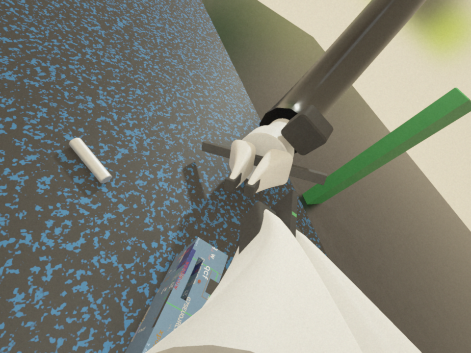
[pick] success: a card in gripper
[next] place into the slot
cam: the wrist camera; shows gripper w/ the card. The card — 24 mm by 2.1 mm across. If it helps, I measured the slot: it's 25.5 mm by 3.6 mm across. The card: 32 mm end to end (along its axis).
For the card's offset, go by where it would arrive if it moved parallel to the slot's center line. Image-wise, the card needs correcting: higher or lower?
Higher

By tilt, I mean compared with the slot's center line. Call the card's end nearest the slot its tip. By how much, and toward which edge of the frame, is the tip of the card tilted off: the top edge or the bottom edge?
4° toward the bottom edge

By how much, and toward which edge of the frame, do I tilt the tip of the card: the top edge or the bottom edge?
4° toward the top edge
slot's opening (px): [192, 277]
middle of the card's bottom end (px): [235, 258]
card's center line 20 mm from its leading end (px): [268, 235]
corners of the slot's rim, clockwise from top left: [198, 257], [203, 259], [185, 300], [180, 297]
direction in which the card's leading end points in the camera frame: [-0.54, 0.59, 0.60]
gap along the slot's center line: 6.19 cm
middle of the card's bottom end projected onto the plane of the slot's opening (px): [176, 294]
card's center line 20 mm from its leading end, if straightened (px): [268, 239]
